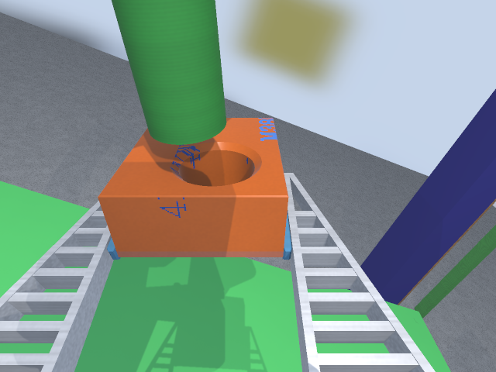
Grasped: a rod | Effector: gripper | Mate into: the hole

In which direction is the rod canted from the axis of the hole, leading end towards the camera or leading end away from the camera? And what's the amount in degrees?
Away, 6°
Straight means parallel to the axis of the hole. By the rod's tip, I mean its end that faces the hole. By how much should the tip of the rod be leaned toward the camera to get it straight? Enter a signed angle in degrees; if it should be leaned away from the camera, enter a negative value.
6°
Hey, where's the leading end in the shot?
[188, 124]
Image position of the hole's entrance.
[216, 161]
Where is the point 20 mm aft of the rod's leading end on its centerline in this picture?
[170, 29]
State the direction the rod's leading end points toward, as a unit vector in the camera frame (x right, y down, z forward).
[0.04, 0.77, 0.64]
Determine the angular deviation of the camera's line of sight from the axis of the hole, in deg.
61°
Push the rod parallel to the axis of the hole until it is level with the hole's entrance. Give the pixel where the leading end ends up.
[192, 161]
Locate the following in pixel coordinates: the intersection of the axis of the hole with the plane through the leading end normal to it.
[214, 124]
